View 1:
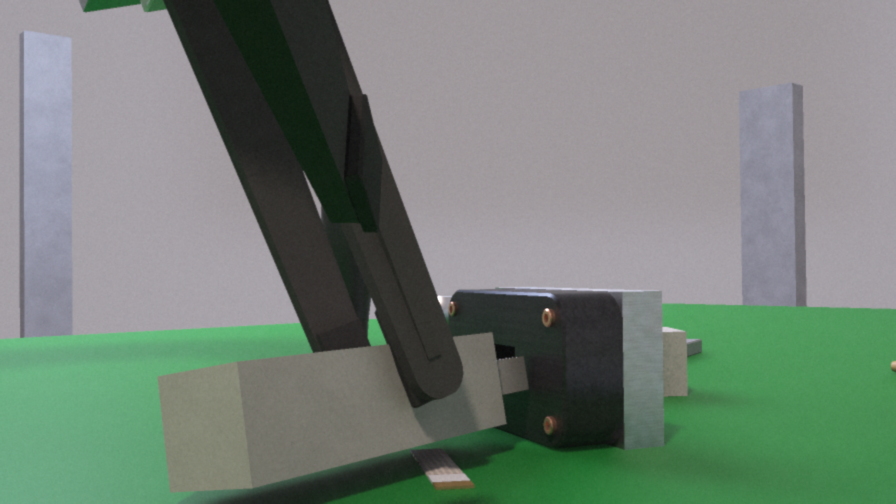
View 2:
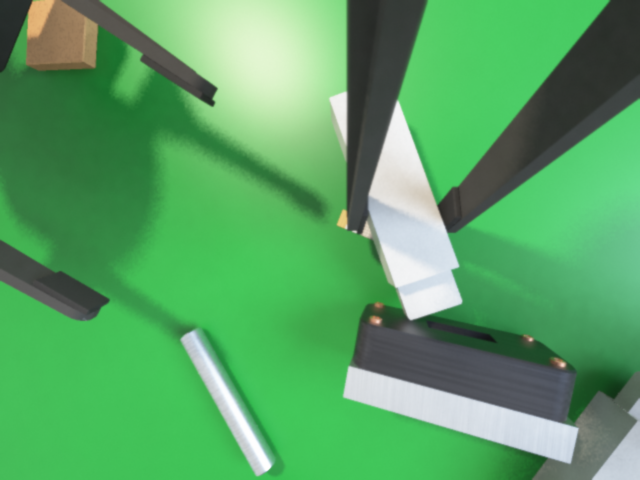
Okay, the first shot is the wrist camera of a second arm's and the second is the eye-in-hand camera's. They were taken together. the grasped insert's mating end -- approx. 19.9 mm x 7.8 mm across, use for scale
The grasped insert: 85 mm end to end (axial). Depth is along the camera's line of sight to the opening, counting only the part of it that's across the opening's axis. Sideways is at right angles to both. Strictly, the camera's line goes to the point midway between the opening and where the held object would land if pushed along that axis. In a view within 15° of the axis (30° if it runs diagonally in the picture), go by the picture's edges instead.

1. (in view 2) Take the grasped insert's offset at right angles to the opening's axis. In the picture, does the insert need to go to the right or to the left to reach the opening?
It needs to go to the right.

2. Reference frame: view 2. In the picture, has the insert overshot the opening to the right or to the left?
It has overshot to the left.

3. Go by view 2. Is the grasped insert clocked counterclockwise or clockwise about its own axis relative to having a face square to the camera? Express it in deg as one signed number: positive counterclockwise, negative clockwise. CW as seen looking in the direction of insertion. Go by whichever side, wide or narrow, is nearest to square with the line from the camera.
11

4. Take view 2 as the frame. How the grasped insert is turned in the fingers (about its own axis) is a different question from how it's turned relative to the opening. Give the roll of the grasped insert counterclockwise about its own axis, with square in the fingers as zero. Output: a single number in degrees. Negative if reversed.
-3

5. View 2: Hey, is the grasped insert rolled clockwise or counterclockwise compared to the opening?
counterclockwise

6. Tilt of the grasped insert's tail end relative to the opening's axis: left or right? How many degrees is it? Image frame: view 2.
29 degrees left

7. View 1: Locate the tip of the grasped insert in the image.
[494, 376]

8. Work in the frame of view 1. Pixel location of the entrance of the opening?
[495, 364]

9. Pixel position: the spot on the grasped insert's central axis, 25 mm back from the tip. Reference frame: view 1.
[428, 388]

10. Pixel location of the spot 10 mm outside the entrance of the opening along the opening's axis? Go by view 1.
[458, 366]

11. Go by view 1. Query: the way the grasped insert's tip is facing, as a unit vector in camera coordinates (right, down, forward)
[0.62, 0.00, 0.79]

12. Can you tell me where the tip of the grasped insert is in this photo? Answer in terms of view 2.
[433, 310]

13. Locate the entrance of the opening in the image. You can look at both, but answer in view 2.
[459, 331]

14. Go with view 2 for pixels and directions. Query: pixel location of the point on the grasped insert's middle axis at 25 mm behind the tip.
[410, 246]

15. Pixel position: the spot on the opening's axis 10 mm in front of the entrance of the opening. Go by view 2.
[465, 303]

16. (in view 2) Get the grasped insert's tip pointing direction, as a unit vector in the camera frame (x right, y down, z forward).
[0.32, 0.94, -0.07]

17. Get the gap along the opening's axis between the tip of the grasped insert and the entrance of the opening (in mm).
5.0

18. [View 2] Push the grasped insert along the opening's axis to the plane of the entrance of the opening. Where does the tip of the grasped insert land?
[430, 323]

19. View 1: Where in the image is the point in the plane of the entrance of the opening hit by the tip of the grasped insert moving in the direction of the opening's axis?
[512, 375]

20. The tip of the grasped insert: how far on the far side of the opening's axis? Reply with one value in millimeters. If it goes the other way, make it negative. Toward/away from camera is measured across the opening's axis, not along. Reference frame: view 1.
-9.7

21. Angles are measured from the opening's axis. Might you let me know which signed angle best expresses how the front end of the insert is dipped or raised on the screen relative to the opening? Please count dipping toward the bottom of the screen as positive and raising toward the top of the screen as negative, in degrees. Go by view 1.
-4°
